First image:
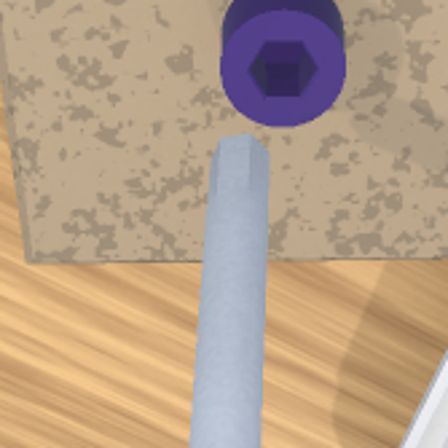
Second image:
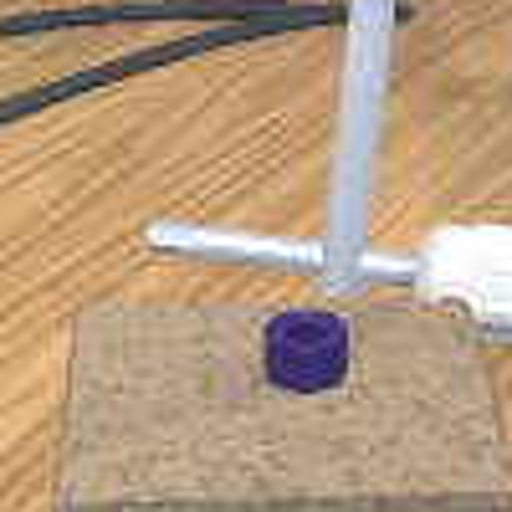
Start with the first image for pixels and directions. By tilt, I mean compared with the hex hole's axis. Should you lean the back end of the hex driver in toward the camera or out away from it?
toward
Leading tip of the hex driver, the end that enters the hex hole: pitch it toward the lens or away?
Away
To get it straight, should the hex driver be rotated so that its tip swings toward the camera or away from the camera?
Away from the camera
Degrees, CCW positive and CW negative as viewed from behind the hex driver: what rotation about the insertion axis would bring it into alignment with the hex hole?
-9°
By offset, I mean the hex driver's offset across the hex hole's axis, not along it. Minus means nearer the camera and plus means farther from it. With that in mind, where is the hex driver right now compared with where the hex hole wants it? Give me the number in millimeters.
+4.4 mm
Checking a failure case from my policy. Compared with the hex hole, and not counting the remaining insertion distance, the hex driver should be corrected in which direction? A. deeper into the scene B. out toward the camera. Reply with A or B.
B
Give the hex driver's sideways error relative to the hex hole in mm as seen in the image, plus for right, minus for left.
-4.6 mm
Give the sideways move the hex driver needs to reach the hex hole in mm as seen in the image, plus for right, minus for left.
+4.6 mm
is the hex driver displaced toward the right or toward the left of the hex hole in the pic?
toward the left
